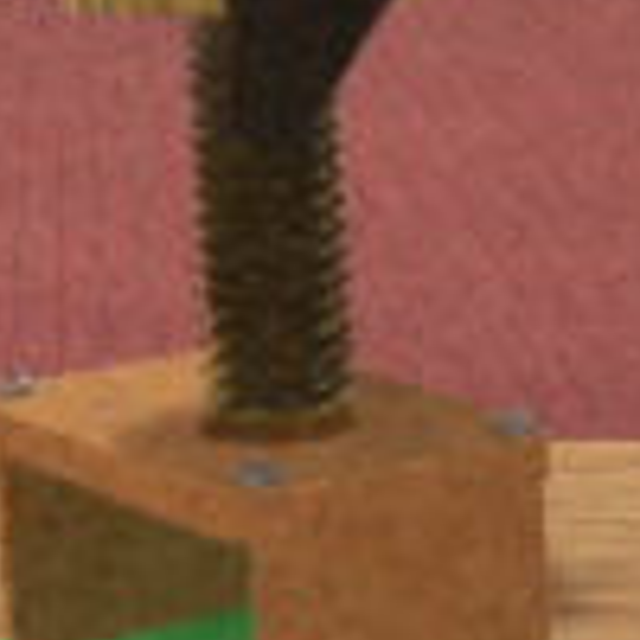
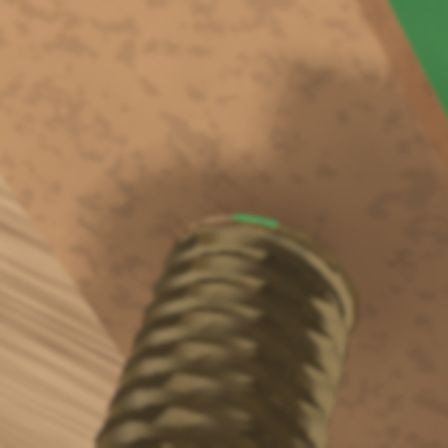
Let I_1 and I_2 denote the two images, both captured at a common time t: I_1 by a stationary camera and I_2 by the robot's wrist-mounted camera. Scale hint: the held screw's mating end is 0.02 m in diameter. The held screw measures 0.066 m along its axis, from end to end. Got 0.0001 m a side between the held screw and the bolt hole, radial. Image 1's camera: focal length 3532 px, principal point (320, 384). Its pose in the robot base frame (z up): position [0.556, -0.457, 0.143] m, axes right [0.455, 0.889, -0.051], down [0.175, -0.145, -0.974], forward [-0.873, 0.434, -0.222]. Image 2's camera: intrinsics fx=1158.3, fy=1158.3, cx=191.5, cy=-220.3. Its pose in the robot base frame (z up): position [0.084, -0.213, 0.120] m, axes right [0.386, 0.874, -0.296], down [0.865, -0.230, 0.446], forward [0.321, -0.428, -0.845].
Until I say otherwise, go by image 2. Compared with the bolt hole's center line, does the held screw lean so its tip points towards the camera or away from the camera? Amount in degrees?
0 degrees
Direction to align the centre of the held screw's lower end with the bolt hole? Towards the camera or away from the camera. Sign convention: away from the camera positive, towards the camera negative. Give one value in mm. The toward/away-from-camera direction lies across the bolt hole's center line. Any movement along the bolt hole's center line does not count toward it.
3
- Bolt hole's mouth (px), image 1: (280, 424)
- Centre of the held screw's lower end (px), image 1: (279, 405)
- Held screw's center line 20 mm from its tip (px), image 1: (270, 249)
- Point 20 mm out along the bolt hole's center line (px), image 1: (271, 267)
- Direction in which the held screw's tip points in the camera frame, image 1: [0.05, 0.97, 0.22]
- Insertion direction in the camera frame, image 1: [0.05, 0.97, 0.22]
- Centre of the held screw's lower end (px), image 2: (259, 286)
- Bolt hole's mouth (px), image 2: (262, 288)
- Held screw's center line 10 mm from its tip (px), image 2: (233, 374)
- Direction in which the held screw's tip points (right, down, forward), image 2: [0.30, -0.45, 0.84]
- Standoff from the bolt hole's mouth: 2 mm
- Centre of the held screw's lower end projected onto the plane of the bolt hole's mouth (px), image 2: (264, 272)
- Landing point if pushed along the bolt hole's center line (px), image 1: (280, 420)
